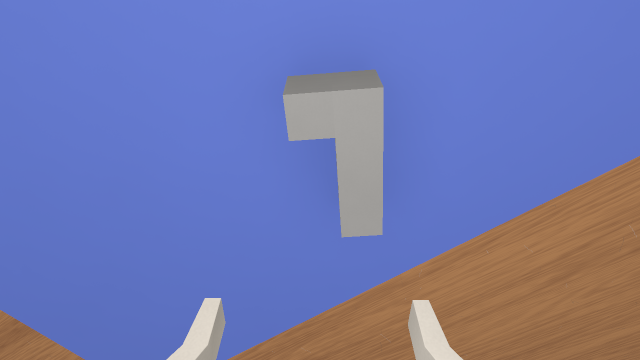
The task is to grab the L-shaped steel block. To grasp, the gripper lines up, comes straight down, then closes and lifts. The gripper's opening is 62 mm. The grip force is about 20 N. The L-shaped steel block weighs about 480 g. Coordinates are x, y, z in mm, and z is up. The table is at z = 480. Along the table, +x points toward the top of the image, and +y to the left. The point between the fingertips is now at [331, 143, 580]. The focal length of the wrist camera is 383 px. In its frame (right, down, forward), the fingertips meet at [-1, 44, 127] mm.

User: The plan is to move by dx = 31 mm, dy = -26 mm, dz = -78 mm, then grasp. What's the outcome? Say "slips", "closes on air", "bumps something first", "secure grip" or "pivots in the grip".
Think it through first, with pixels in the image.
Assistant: Open fingertips: [306, 129] and [440, 131]
Their height above the table: 22 mm
Way in: a finger hits the L-shaped steel block at [306, 123].
Answer: bumps something first

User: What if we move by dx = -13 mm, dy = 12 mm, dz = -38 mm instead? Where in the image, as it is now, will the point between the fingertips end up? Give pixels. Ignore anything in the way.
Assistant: [290, 260]

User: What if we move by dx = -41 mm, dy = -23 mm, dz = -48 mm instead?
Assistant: [364, 289]

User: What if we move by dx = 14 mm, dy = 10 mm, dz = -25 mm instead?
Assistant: [289, 231]

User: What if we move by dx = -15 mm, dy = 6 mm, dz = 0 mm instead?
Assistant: [299, 339]
